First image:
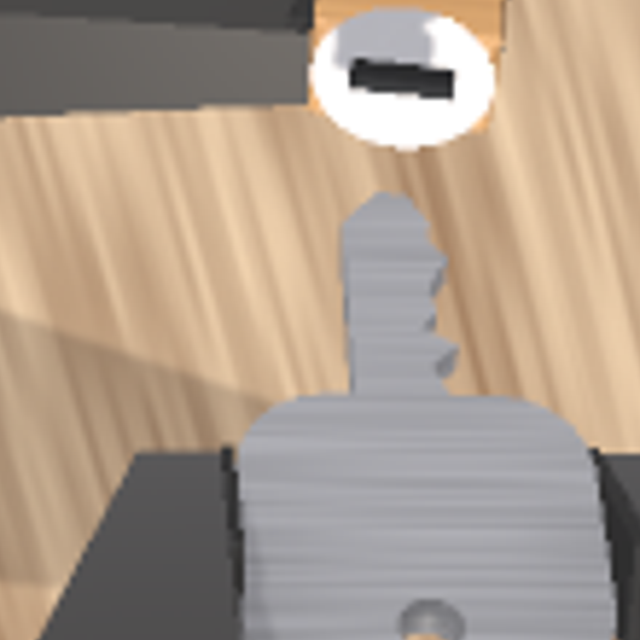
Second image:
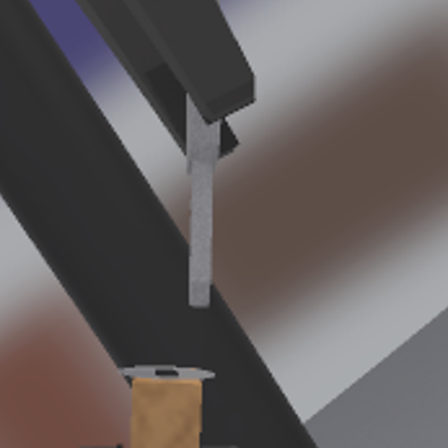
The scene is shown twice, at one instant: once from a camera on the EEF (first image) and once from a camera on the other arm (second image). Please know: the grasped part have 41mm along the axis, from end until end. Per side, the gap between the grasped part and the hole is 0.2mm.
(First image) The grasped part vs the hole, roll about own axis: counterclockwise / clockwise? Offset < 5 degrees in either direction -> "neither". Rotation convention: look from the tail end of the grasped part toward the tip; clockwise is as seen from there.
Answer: neither

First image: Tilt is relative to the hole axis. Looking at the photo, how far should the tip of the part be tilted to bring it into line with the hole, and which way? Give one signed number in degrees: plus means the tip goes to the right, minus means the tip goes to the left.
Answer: 7.8°

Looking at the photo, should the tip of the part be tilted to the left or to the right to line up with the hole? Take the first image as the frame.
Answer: To the right.

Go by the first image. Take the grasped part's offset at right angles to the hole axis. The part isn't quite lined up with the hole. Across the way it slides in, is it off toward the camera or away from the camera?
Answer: away

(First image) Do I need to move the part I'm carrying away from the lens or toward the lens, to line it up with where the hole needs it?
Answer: I need to move it toward the lens.

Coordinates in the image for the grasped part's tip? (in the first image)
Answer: [388, 206]

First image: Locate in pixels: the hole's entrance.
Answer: [402, 79]

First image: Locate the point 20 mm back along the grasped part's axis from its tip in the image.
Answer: [409, 425]

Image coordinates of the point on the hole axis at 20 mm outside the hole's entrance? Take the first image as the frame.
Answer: [383, 276]

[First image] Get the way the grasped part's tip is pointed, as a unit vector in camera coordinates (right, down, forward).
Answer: [0.01, -0.76, 0.65]

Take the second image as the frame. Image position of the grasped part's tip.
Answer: [198, 305]

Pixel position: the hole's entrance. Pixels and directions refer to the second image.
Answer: [166, 373]

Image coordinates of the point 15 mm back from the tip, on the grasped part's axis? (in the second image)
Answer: [201, 195]

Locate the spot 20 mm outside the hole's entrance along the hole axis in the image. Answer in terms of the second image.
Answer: [171, 223]

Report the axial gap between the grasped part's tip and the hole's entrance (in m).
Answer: 0.0092 m

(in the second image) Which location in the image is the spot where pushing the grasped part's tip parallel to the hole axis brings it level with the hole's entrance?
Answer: [196, 374]

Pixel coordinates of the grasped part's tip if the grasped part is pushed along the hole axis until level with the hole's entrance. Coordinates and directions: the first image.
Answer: [397, 120]
